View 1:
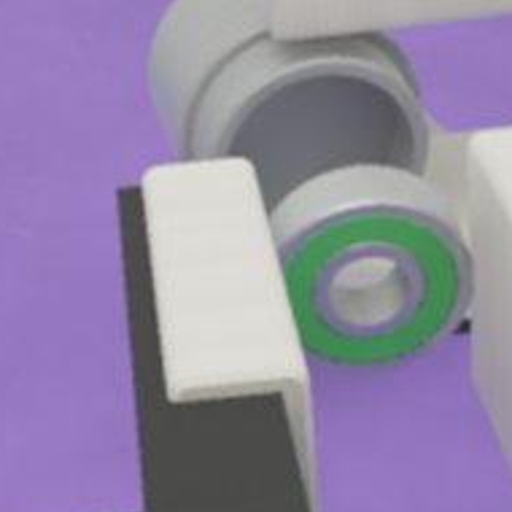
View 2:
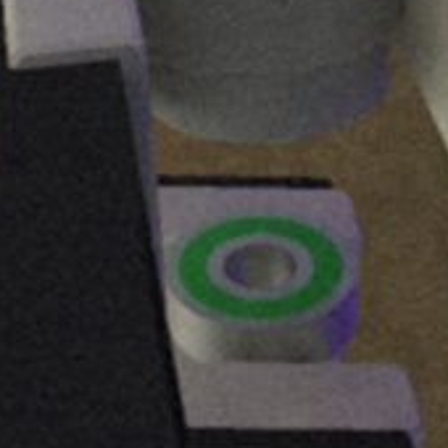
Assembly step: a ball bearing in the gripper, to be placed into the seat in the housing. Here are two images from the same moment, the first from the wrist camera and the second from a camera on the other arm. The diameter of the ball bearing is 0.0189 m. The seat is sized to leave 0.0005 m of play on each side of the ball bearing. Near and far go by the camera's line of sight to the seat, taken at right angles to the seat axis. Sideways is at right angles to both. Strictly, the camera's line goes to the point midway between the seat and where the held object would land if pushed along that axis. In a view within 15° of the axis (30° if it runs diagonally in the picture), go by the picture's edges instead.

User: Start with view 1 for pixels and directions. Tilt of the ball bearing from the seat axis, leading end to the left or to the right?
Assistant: right
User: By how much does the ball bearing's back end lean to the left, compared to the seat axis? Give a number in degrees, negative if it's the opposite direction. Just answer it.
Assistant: 6.9
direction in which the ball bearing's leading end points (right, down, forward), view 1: [-0.04, -0.57, 0.82]
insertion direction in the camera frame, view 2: [-0.10, -0.94, -0.33]
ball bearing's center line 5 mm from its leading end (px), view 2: (262, 306)
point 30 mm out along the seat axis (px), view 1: (410, 327)
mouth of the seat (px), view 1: (319, 163)
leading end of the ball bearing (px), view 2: (260, 265)
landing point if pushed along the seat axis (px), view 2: (247, 83)
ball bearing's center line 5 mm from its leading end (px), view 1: (367, 285)
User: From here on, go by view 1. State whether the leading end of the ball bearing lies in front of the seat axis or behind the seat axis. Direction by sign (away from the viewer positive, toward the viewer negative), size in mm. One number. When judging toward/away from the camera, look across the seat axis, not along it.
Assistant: -1.9
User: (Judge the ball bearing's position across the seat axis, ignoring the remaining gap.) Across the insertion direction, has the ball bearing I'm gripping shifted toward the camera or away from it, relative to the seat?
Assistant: It has shifted toward the camera.
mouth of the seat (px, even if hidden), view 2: (265, 88)
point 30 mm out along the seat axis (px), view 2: (283, 364)
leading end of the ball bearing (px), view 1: (358, 255)
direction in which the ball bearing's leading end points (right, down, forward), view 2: [-0.09, -0.89, -0.45]
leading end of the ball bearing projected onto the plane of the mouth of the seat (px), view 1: (303, 153)
